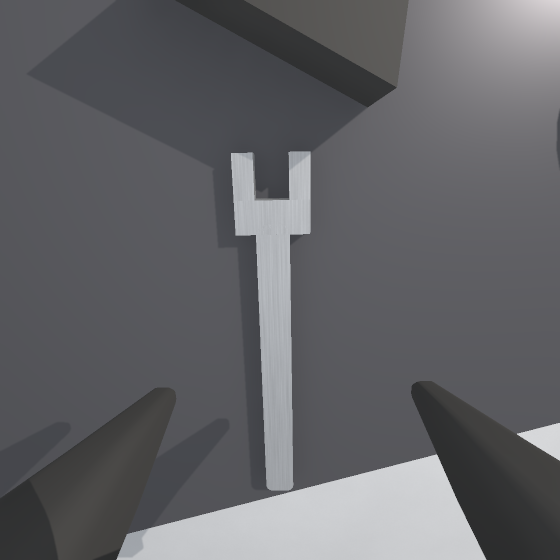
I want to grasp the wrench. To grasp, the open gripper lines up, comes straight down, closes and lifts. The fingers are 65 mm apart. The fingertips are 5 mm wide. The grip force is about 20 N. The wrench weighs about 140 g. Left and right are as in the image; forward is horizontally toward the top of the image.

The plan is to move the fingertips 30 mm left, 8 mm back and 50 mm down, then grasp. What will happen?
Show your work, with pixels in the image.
Open fingertips: [140, 339] and [296, 334]
Their height above the table: 11 mm
Way in: clear.
Between the pads: nothing. They close 3 mm short of it.
Answer: The fingers miss it, and close on air.
